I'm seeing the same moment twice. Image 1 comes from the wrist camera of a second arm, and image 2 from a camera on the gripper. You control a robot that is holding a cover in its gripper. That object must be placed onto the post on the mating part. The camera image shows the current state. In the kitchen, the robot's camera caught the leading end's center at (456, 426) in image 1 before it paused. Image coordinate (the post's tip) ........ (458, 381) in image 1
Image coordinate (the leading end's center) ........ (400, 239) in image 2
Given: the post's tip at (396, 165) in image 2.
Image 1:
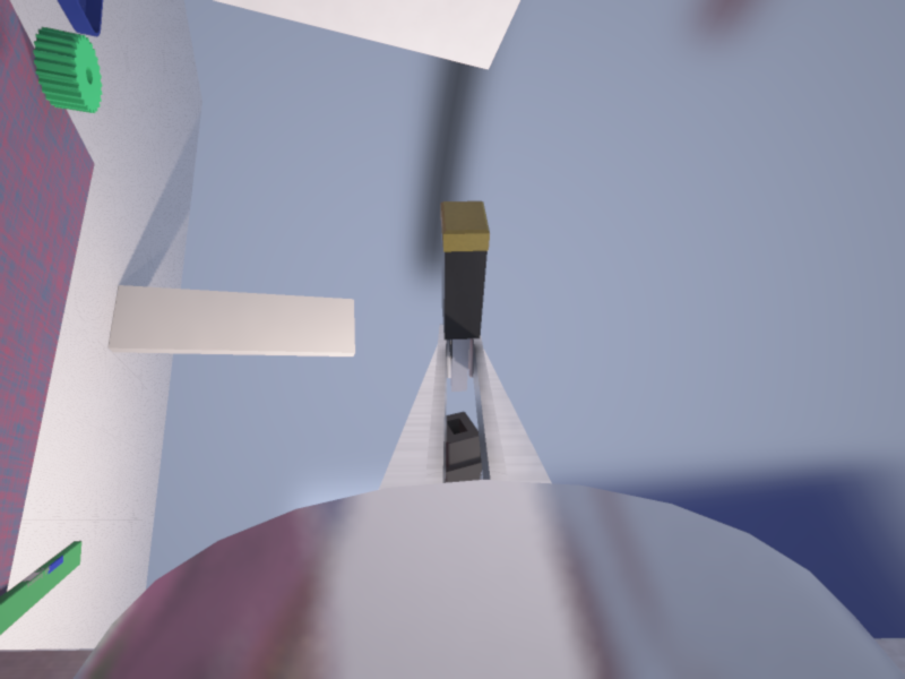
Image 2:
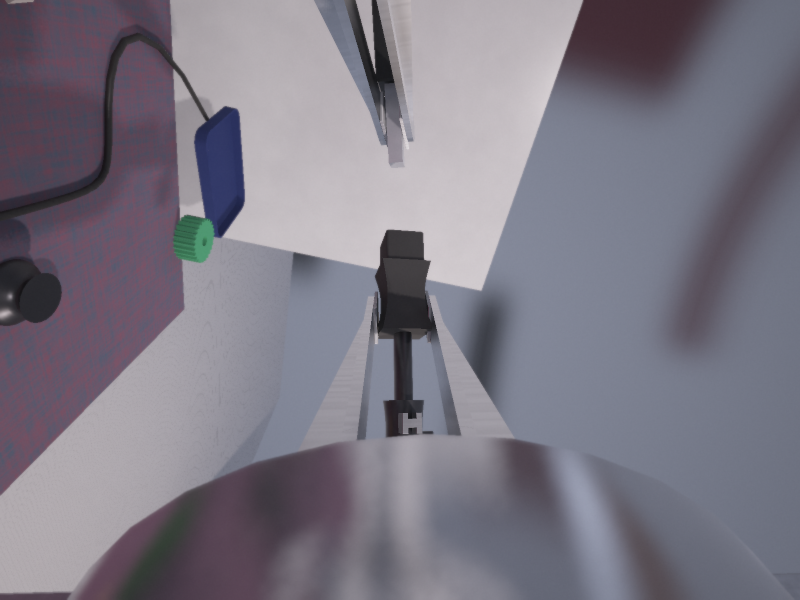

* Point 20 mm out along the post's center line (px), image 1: (456, 416)
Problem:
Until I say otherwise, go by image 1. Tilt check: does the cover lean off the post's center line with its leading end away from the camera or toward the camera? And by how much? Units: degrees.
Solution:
Away, 20.2 degrees
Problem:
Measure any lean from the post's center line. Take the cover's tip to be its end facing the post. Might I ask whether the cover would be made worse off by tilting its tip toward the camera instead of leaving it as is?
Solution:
No
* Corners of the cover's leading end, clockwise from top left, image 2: (386, 228), (424, 231), (413, 249), (379, 247)
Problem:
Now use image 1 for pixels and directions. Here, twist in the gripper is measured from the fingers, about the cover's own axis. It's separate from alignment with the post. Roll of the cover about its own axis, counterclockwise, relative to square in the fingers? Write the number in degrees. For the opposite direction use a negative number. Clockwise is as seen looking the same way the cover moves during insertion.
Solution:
-11.0
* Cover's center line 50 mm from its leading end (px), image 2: (403, 383)
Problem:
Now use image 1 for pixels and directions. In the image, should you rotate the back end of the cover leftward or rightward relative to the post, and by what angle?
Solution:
Leftward, 1.9°
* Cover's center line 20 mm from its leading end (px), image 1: (456, 468)
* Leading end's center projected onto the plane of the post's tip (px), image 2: (396, 165)
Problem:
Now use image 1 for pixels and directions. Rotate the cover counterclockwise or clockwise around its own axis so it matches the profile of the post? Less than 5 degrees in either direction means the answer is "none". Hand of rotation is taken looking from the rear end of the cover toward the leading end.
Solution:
Counterclockwise
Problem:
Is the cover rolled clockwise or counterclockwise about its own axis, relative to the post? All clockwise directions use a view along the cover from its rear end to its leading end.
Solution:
Clockwise
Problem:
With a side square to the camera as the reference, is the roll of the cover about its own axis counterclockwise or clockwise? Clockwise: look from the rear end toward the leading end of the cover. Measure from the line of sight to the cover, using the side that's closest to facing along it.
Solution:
Clockwise
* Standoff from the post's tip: 25.8 mm
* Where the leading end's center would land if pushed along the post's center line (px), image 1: (458, 382)
